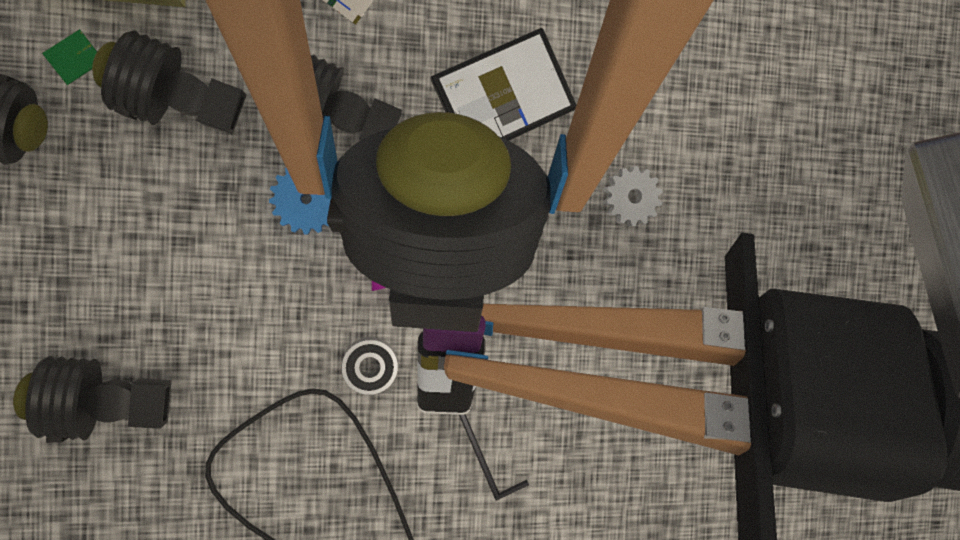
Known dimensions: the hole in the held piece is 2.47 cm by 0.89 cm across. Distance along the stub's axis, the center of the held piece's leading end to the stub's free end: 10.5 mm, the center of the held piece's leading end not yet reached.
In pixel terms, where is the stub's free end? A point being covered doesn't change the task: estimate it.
[454, 321]

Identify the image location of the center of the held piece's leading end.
[436, 309]

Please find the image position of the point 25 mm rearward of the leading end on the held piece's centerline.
[438, 279]

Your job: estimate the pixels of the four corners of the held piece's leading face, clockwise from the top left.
[395, 287], [479, 293], [478, 332], [391, 326]

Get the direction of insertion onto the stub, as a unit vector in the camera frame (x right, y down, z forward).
[-0.09, 0.47, 0.88]

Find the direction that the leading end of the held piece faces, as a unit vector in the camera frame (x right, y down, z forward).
[-0.08, 0.46, 0.88]

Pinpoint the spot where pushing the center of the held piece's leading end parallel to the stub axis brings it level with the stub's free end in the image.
[435, 320]

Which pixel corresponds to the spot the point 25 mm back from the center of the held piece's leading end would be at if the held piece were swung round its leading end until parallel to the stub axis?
[438, 278]

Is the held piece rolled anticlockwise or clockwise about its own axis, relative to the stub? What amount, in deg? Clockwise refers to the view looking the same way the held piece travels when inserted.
Clockwise, 1 degree

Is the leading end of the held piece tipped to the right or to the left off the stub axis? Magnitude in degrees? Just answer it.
0 degrees

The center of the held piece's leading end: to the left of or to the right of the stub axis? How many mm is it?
Left, 7.3 mm

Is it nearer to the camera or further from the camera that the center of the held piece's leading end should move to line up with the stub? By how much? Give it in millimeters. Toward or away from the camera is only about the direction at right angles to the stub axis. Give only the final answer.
Further, 0.6 mm

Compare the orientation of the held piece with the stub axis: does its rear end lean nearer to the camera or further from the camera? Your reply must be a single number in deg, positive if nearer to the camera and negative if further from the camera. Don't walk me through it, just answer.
1
